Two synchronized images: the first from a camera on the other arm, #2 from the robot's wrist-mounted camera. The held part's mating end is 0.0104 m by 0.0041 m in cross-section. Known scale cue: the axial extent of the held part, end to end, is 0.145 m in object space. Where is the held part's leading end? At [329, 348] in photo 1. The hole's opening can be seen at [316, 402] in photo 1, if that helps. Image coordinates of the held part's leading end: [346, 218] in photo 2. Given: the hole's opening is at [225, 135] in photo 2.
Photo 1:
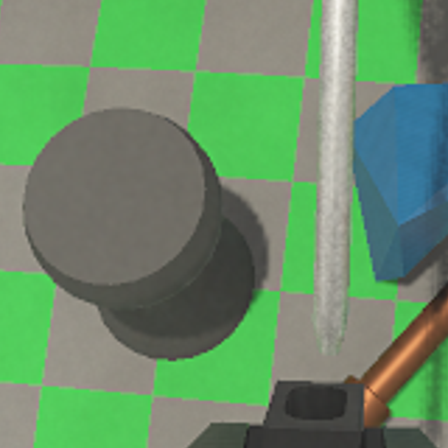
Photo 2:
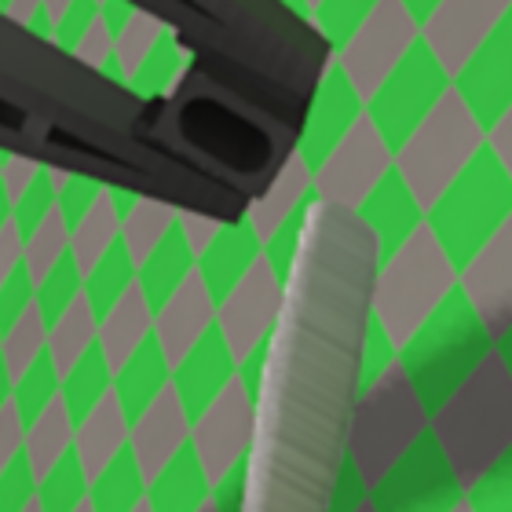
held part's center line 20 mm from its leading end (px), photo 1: [334, 189]
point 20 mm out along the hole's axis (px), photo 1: [321, 224]
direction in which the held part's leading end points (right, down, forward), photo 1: [-0.03, 0.96, 0.27]
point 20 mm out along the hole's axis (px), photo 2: [201, 188]
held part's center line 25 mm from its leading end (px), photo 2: [330, 293]
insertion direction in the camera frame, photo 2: [0.11, -0.51, 0.85]
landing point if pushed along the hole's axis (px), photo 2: [347, 215]
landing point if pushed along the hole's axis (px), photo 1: [329, 357]
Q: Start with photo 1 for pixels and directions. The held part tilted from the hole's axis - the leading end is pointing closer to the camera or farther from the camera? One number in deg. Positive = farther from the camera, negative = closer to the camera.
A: 0.0
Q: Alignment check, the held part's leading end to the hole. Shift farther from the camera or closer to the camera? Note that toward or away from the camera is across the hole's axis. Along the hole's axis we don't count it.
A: closer
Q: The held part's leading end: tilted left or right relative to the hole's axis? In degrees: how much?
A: 0.0°
